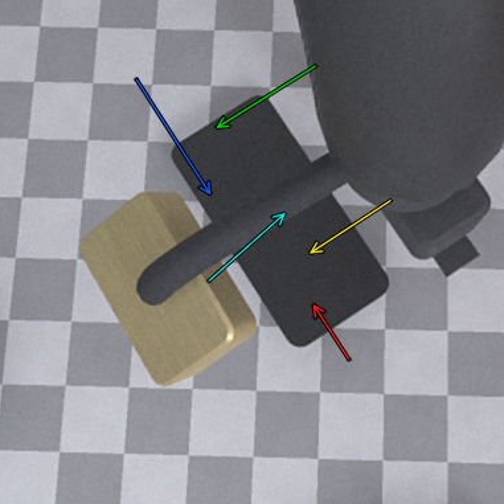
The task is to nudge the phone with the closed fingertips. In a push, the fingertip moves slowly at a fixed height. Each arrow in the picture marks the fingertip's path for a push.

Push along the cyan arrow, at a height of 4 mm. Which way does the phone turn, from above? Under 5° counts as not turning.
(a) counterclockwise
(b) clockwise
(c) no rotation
c
